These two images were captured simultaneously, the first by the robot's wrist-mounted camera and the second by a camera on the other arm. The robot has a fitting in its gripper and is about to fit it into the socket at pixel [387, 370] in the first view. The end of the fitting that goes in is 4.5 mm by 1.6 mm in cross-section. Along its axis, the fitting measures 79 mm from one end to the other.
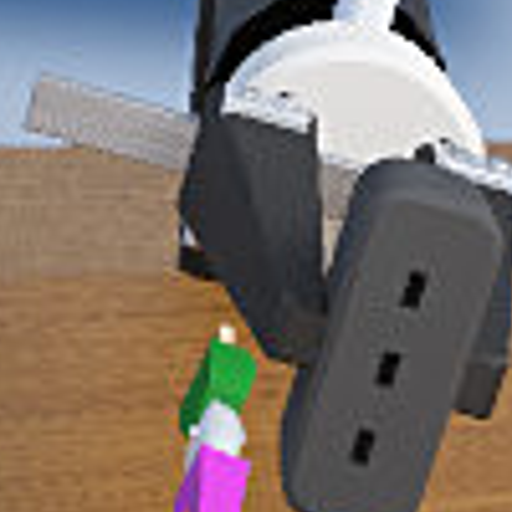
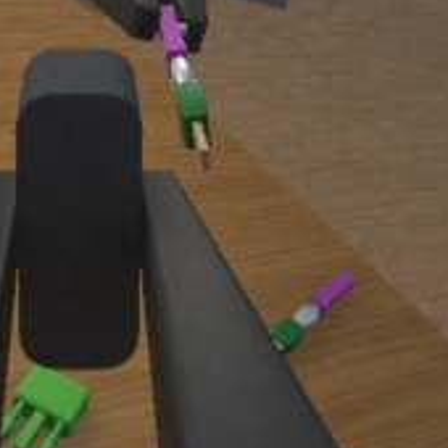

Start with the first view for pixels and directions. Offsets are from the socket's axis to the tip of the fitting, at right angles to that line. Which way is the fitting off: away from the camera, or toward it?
toward

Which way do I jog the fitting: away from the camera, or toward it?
away

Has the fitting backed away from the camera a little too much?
No

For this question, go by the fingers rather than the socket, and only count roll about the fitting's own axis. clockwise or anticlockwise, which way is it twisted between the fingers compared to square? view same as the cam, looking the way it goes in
clockwise

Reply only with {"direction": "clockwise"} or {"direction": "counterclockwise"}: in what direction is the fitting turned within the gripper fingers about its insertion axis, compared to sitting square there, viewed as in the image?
{"direction": "clockwise"}

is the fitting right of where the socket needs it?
no

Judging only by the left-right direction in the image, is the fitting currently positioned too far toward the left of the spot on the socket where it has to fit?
Yes

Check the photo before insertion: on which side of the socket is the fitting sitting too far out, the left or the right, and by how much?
The left, 22.6 mm
